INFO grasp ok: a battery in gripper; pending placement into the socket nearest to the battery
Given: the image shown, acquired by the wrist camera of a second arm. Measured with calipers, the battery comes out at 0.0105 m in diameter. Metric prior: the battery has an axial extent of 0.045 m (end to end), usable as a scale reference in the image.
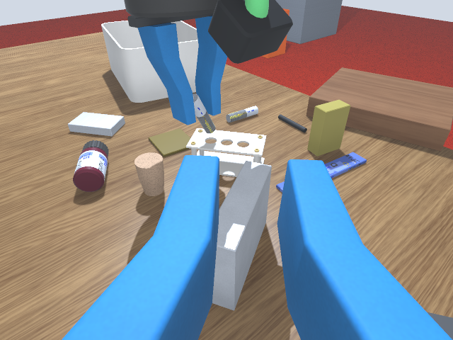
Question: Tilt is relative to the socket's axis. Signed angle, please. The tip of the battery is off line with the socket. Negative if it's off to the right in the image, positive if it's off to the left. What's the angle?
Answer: -19°

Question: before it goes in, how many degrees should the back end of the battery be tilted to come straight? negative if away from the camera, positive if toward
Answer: -22°

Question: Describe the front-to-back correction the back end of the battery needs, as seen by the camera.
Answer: Leaning away from the camera

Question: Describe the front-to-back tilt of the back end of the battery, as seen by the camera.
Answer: Leaning toward the camera
